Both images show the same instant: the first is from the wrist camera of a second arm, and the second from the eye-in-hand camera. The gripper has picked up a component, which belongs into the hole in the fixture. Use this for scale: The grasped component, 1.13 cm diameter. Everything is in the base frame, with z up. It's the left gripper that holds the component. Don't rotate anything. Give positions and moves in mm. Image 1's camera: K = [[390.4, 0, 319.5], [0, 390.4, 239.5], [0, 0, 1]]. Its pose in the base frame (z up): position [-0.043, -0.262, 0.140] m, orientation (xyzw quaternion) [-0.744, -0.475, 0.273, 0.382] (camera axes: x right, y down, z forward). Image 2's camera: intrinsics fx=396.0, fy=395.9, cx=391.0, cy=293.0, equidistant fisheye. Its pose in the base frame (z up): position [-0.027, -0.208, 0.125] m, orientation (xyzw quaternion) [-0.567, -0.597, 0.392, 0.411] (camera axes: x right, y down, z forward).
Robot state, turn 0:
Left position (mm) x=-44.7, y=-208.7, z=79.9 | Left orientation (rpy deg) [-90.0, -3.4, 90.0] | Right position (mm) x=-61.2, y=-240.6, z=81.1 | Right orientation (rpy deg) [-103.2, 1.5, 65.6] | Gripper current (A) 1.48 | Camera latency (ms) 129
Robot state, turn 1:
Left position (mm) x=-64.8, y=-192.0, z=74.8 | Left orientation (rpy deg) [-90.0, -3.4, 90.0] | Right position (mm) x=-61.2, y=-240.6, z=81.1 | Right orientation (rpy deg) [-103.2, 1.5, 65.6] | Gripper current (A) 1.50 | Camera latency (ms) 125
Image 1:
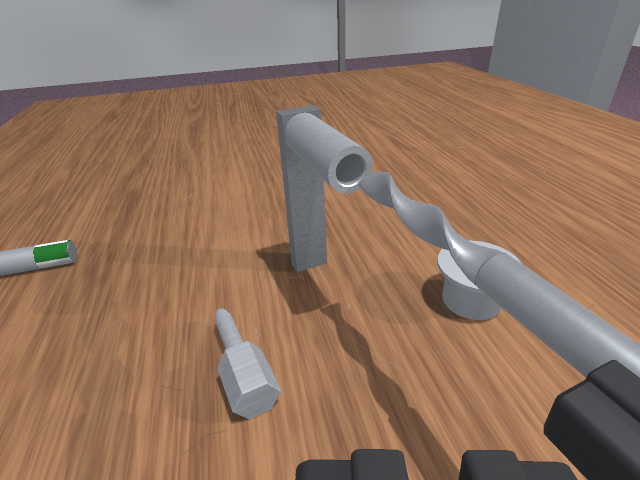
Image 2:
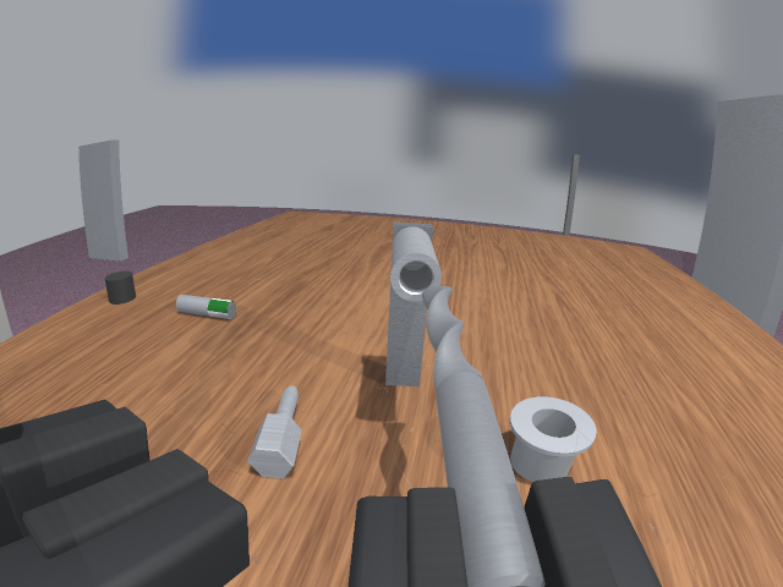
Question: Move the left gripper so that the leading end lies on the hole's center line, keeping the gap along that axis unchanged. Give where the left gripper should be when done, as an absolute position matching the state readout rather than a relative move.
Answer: x=-64.8, y=-200.0, z=79.5

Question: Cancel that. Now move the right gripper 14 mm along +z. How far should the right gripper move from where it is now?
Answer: x=0.0, y=0.0, z=14.0
